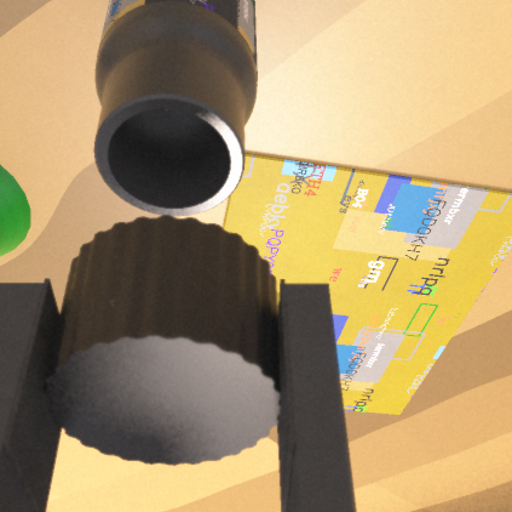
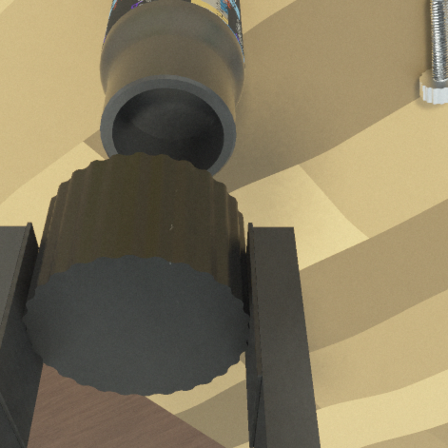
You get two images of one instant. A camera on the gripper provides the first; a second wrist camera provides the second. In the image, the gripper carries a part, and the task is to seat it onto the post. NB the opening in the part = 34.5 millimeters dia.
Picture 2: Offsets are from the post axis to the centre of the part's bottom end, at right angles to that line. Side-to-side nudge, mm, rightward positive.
3 mm

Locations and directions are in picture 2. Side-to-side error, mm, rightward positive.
-3 mm

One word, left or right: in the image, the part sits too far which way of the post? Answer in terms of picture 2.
left

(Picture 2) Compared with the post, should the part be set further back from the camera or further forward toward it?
Further back
